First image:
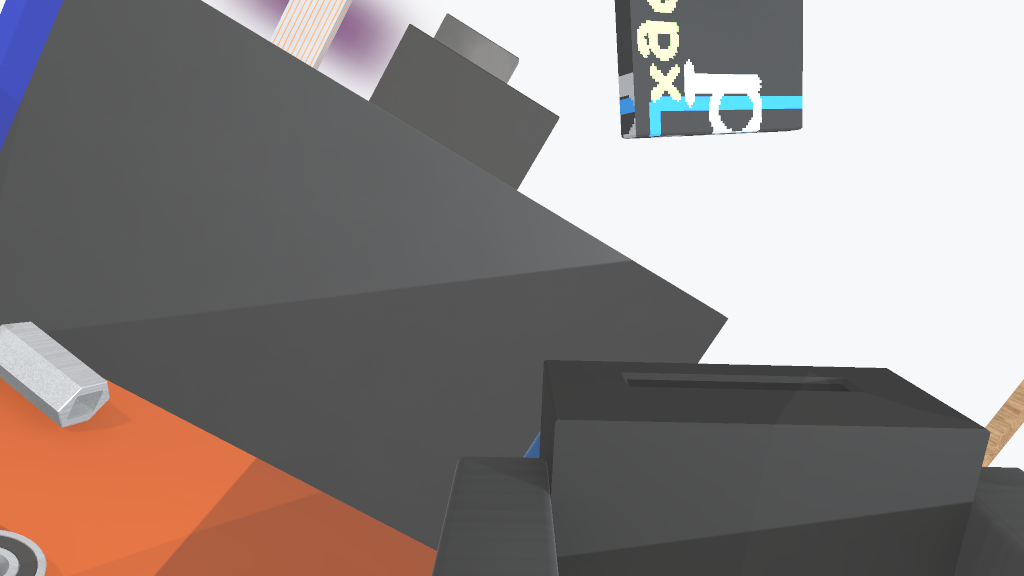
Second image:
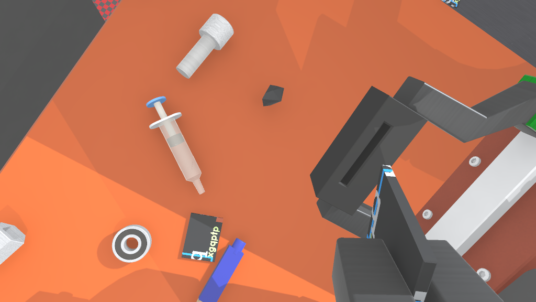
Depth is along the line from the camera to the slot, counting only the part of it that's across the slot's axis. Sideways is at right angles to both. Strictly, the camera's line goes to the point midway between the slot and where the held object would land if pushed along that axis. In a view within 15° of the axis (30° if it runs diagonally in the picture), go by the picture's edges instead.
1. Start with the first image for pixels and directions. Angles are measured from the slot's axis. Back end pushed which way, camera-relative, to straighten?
Toward the camera.
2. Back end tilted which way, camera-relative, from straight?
Away from the camera.
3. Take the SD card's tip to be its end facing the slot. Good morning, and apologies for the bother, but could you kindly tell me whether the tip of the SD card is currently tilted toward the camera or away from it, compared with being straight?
Toward
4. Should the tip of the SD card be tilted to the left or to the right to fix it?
The tip should be tilted to the left.
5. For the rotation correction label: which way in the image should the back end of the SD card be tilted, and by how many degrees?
Right, 8°
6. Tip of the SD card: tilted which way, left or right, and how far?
8° to the right
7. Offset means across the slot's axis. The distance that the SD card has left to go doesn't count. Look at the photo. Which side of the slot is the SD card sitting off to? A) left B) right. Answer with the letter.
A
